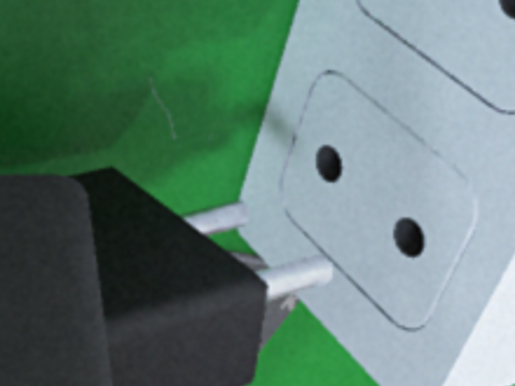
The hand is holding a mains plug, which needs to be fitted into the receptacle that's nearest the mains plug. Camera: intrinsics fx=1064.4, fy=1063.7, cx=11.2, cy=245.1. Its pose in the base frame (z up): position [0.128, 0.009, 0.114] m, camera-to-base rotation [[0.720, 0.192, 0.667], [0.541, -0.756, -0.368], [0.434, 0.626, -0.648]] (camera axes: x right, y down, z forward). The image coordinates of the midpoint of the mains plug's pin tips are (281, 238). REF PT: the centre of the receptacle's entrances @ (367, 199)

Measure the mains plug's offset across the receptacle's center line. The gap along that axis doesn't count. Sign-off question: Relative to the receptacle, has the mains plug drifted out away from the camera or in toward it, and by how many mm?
Out away from the camera, 3.3 mm

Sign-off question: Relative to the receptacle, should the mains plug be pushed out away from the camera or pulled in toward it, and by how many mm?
In toward the camera, 3.3 mm

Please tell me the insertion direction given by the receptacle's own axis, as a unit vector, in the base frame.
[0.86, 0.51, 0.00]

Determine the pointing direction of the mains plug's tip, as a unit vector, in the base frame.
[0.86, 0.50, -0.01]
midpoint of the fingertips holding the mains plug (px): (10, 299)

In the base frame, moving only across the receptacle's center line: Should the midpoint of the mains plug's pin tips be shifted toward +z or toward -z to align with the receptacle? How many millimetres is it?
0.4 mm +z
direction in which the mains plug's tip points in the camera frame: [0.89, -0.22, 0.40]
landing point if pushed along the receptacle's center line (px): (357, 217)

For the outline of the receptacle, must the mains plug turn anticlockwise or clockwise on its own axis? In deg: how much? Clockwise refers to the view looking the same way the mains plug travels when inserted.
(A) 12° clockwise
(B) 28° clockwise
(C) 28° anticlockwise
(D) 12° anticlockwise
A

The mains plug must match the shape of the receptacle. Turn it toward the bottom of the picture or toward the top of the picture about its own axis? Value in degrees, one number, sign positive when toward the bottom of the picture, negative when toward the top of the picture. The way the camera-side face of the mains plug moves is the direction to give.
+12

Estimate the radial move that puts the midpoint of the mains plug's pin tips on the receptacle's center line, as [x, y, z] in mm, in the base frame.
[-2.1, 3.5, 0.4]
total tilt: 1°
